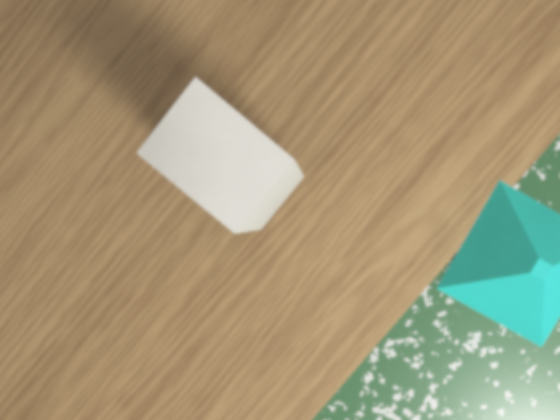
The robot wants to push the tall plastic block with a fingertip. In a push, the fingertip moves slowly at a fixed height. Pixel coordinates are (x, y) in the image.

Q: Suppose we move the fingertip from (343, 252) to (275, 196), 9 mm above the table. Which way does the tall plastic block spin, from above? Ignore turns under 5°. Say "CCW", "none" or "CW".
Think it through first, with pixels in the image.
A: In the image, it goes mostly left.
The center of mass is at (234, 166). Projected to the push's height, it's at (244, 172).
The push's line passes through the center of mass.
Pushing left, through the center of mass, slides it with almost no turn.
Answer: none
